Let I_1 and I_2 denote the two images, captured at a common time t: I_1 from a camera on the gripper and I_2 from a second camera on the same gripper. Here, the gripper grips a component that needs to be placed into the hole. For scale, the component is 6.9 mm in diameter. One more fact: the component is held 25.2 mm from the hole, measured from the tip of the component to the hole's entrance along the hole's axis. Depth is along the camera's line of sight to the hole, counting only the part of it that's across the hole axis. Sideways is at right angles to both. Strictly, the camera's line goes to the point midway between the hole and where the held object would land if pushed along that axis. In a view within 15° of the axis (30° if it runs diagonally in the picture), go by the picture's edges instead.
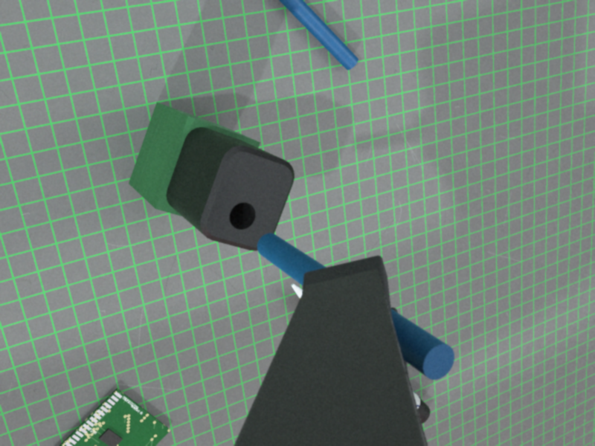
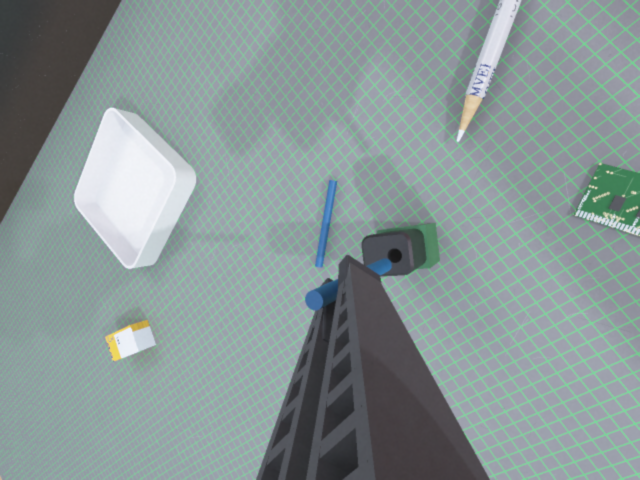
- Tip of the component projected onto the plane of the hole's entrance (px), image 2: [398, 258]
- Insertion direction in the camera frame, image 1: [-0.45, -0.27, 0.85]
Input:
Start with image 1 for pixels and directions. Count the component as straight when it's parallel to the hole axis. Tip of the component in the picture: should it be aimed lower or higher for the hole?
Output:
higher
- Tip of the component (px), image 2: [385, 265]
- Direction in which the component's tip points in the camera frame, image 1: [-0.44, -0.25, 0.86]
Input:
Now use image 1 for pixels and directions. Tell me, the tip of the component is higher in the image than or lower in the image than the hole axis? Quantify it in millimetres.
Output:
1.0 mm lower
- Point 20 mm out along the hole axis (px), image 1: [269, 234]
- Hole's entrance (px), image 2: [394, 255]
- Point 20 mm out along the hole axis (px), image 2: [384, 260]
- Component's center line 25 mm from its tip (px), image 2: [367, 273]
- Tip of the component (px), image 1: [268, 245]
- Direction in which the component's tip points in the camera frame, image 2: [0.48, -0.10, 0.87]
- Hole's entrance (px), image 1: [242, 216]
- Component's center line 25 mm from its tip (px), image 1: [310, 273]
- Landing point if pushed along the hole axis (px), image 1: [234, 220]
